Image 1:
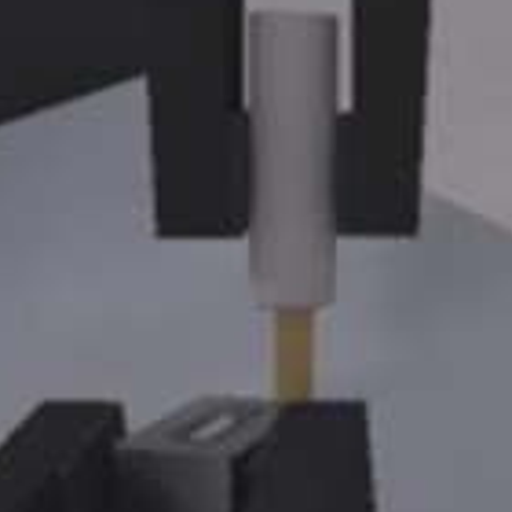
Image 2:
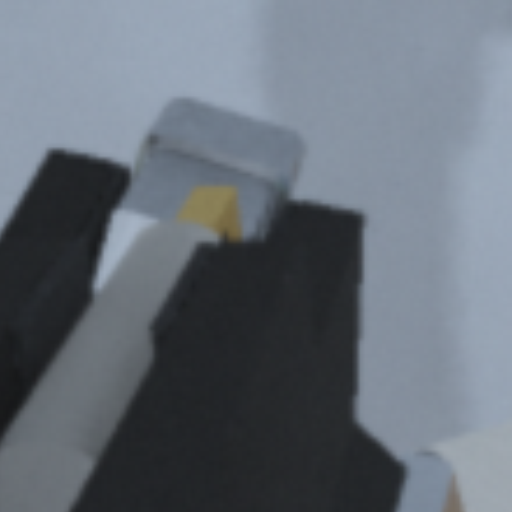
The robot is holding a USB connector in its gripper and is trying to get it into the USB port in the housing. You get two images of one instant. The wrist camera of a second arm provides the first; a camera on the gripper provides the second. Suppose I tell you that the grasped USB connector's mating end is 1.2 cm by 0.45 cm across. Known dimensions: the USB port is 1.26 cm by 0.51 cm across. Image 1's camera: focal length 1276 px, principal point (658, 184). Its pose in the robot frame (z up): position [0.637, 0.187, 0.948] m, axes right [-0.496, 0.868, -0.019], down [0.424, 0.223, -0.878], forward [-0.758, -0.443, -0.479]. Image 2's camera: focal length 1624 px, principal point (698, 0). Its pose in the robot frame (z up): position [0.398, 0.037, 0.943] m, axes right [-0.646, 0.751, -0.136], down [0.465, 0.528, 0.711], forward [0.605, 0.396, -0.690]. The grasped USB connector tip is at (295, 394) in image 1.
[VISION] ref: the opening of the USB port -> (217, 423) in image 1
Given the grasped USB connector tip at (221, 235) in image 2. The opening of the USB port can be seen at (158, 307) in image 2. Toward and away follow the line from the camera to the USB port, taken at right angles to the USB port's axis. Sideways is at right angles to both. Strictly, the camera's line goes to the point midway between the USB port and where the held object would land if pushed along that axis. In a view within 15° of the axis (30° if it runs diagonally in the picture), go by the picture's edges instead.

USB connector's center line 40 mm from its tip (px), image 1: (295, 76)
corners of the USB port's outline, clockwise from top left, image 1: (170, 437), (222, 407), (261, 410), (212, 440)
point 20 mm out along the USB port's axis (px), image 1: (217, 255)
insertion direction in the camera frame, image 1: [-0.03, 0.99, 0.10]
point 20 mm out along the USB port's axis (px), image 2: (97, 425)
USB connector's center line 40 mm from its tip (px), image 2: (88, 473)
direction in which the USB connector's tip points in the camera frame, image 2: [0.01, -0.37, 0.93]
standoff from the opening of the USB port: 0.6 mm
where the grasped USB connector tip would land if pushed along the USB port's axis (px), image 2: (223, 232)
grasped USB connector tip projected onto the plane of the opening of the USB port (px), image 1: (295, 398)
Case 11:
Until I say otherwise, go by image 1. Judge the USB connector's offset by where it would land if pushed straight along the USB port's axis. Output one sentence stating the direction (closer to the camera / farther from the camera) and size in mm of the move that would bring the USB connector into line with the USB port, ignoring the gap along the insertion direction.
Move it 9.0 mm closer to the camera.
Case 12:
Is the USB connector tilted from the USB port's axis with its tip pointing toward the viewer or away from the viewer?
toward
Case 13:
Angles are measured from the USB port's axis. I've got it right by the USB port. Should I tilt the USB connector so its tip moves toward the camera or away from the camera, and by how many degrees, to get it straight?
Tip away from the camera, 3°
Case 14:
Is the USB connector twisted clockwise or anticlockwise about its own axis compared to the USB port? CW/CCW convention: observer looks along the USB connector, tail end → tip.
anticlockwise
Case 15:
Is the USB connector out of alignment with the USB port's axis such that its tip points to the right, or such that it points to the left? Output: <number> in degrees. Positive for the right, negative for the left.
0
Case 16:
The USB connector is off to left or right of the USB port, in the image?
Right
